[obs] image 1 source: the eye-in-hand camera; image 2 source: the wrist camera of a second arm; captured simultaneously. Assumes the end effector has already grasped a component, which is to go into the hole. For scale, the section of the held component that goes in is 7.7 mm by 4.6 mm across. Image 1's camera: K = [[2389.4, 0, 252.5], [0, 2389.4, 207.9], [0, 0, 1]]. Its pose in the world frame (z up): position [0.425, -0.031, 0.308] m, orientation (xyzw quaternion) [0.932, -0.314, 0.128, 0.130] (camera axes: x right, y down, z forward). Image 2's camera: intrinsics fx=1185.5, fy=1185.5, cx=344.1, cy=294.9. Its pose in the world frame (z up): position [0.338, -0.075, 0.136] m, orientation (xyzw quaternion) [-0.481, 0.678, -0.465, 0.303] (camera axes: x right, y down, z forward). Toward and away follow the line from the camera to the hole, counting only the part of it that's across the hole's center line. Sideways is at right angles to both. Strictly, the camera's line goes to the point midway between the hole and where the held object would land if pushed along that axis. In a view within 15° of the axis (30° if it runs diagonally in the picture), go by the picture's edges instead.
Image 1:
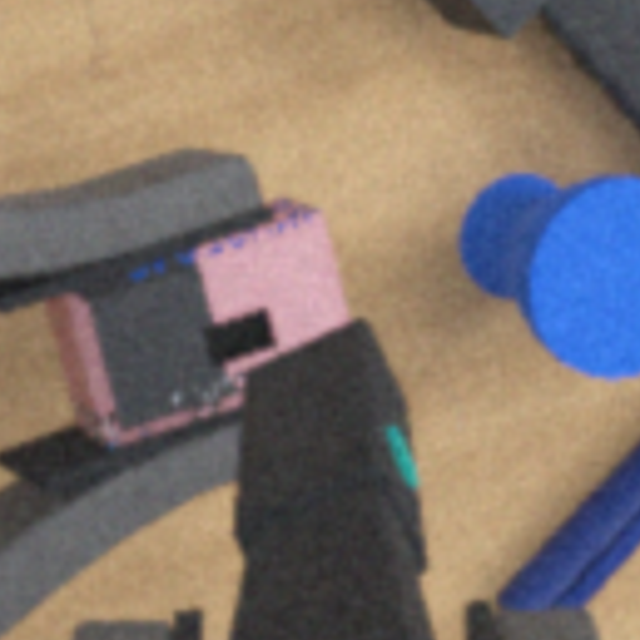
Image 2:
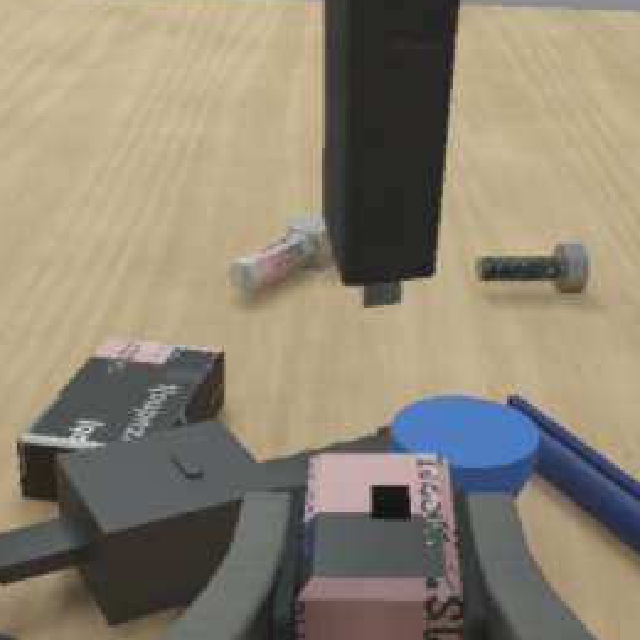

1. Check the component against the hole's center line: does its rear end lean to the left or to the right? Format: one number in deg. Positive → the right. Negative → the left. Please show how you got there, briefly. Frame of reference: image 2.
Tip at (375, 285)
30 mm back along its center line: (385, 68)
If it were straight, that would be at (374, 31)
The difference has a component of 11.1 px to the right
At about 9.45 px/mm, that's 11.1 / 9.45 = 1.2 mm
Its rear end leans asin(1.2 / 30) = 2° that way, so its tip points to the left
Final answer: 2
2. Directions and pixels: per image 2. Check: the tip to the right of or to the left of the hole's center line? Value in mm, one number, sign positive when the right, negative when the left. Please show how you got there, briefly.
Tip at (375, 285), hole at (390, 502)
Gap along the axis ≈ 30.2 mm
Pushed straight in, it lands at (376, 502)
Its miss has a component of 14.6 px to the left
Scale that way ≈ 7.75 px/mm
Offset = 14.6 / 7.75 = 1.9 mm
Final answer: -1.9
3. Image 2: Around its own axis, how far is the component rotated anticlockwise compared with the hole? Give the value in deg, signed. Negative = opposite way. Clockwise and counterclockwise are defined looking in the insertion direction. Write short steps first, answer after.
Across its tip, its midline runs from (356, 287) to (394, 283)
Matched to the hole, that would run from (356, 284) to (394, 285)
So it's rolled about 12° anticlockwise
Final answer: 12
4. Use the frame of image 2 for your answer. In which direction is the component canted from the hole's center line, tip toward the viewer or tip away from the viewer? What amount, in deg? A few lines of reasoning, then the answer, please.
If it were straight, the component would be seen about 68° from end-on
It's seen about 48° from end-on
Its rear end leans 68 - 48 = 20° toward the viewer, so its tip points away from the viewer
Final answer: away, 20 degrees
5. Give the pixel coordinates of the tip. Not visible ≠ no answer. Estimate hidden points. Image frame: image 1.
(325, 369)
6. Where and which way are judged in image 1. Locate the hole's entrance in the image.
(240, 337)
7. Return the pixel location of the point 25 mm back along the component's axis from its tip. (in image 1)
(327, 451)
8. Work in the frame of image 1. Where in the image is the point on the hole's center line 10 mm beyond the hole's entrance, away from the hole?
(267, 352)
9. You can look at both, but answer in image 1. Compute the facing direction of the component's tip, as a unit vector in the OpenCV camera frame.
[0.02, -0.24, 0.97]
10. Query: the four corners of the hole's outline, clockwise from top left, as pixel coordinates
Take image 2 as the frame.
(371, 484), (409, 485), (411, 520), (370, 519)
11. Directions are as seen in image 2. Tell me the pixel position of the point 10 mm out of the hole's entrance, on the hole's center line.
(391, 433)
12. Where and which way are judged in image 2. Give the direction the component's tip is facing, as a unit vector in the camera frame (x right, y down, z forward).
[-0.02, 0.73, 0.68]
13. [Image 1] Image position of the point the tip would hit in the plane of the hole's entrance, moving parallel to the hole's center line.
(236, 322)
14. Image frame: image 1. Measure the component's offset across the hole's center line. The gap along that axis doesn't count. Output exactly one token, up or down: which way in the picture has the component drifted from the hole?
up
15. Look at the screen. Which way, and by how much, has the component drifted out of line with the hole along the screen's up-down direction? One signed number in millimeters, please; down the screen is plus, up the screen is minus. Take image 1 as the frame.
-1.3 mm
